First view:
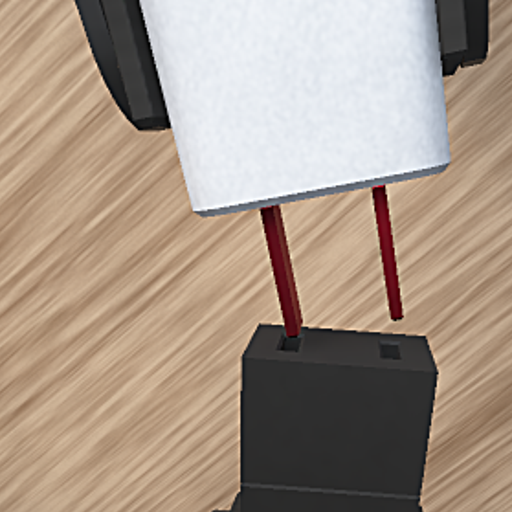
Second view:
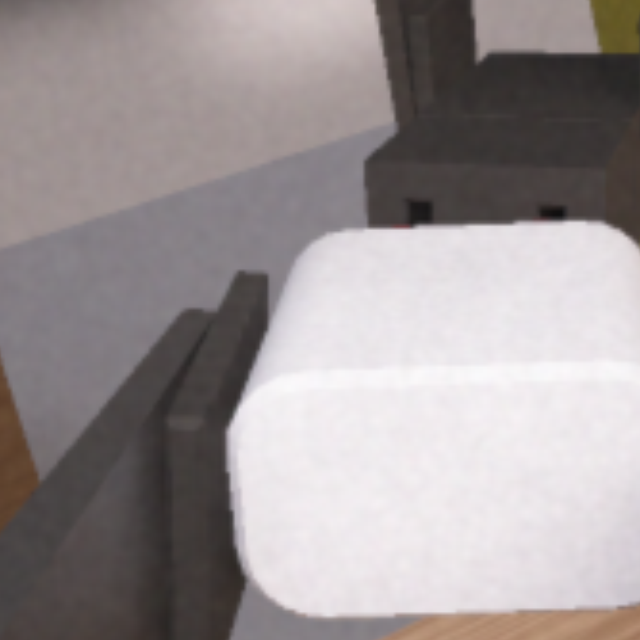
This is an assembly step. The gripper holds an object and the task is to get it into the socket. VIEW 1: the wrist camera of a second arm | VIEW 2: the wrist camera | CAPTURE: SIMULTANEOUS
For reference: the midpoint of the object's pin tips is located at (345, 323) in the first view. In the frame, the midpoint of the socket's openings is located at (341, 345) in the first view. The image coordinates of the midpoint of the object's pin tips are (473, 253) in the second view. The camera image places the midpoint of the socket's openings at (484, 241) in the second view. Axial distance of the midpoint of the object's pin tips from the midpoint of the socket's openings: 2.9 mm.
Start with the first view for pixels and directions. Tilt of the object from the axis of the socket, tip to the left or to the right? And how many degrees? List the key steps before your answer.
Tip at (345, 323)
30 mm back along its center line: (297, 49)
If it were straight, that would be at (367, 44)
The difference has a component of 69.0 px to the left
At about 9.47 px/mm, that's 69.0 / 9.47 = 7.3 mm
Its rear end leans asin(7.3 / 30) = 14° that way, so its tip points to the right
Answer: Right, 14°

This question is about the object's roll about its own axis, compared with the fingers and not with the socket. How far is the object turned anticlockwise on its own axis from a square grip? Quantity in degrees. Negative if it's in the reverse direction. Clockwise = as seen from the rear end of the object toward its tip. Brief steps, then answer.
Across its tip, its midline runs from (290, 332) to (402, 313)
Square in the fingers, that would run from (290, 331) to (402, 315)
So it's rolled about 5° anticlockwise
Answer: 5

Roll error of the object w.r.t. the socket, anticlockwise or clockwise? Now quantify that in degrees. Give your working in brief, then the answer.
Across its tip, its midline runs from (290, 332) to (402, 313)
Matched to the socket, that would run from (290, 332) to (402, 313)
So it's rolled about 0°
Answer: 0°

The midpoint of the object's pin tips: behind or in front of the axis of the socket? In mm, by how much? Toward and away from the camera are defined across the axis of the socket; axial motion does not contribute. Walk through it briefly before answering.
The first view: tip at (345, 323), socket at (341, 345)
The second view: tip at (473, 253), socket at (484, 241)
Let g be the gap along the axis, d the offset away from the first view's camera, and s the offset to the right in the first view
s ≈ 0.3 mm
In the first view it looks 2.8 mm out along the axis: 0.96 g + 0.29 d = 2.8
In the second view it looks 1.5 mm out along the axis: 0.42 g + 0.74 d + 0.53 s = 1.5
Solving: g = 2.9 mm, d = 0.2 mm
Answer: Behind, 0.2 mm
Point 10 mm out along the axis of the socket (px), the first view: (347, 265)
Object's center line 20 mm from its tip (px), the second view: (469, 347)
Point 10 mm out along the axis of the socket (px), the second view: (455, 281)
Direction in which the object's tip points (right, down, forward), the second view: [0.01, -0.25, 0.97]
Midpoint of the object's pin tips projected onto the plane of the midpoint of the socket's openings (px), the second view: (481, 242)
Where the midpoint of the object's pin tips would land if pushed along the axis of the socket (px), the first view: (343, 345)
